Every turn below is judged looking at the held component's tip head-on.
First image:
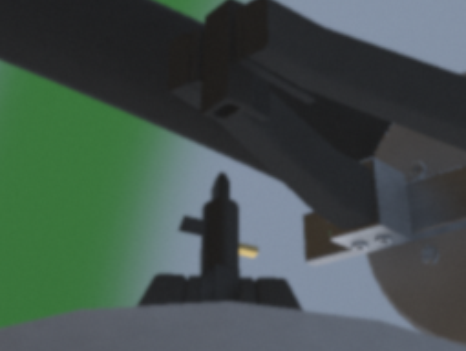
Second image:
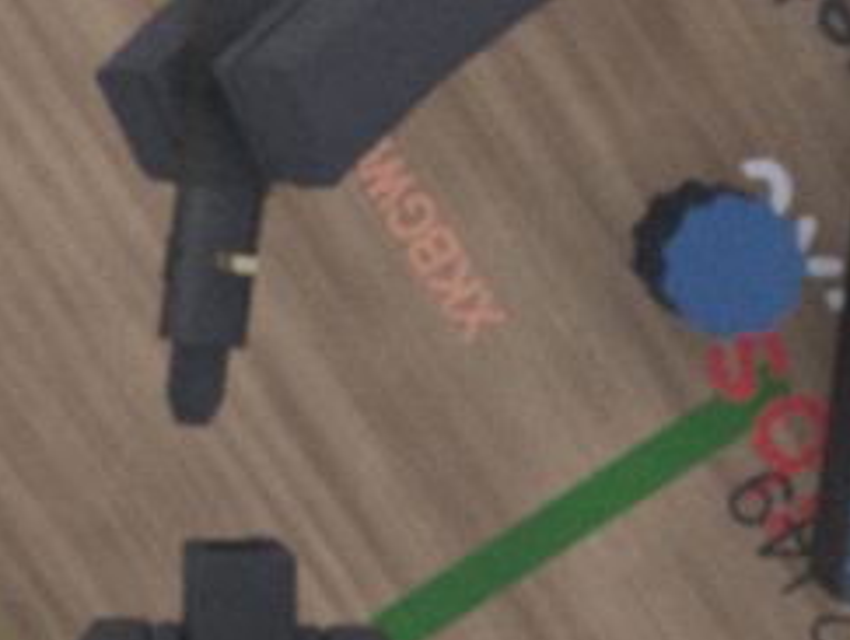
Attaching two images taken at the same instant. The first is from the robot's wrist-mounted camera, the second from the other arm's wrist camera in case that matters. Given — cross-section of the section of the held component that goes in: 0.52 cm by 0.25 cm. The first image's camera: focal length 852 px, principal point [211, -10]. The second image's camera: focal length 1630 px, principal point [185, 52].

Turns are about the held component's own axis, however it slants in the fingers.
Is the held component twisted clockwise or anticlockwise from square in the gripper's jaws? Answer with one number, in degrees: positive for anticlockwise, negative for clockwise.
23
